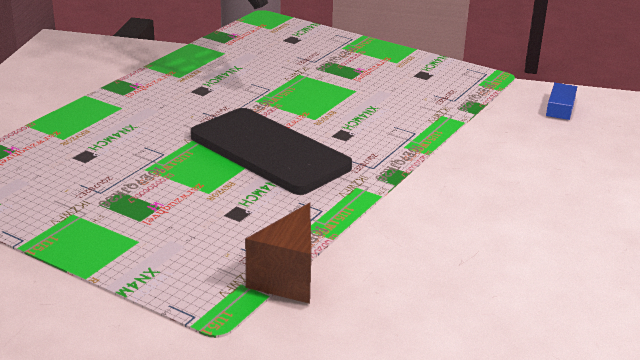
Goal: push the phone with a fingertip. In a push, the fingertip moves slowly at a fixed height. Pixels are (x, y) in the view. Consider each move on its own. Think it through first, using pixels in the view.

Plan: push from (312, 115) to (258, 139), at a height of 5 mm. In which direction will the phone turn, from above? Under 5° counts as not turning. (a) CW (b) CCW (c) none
Center of mass: (269, 148)
Looking along the push, its line passes 20 mm right of the center of mass.
Pushing on the right turns it counterclockwise.
Answer: b

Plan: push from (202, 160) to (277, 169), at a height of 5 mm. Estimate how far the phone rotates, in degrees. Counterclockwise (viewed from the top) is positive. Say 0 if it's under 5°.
Center of mass: (269, 148)
Looking along the push, its line passes 38 mm right of the center of mass.
Pushing on the right turns it counterclockwise.
Answer: 14

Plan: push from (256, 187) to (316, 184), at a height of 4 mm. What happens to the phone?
Center of mass: (269, 148)
Looking along the push, its line passes 70 mm right of the center of mass.
Pushing on the right turns it counterclockwise.
Answer: It slides, and turns counterclockwise by about 15° (seen from above).

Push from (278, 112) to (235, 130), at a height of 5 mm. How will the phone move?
Center of mass: (269, 148)
Looking along the push, its line passes 48 mm right of the center of mass.
Pushing on the right turns it counterclockwise.
Answer: It slides, and turns counterclockwise by about 25° (seen from above).
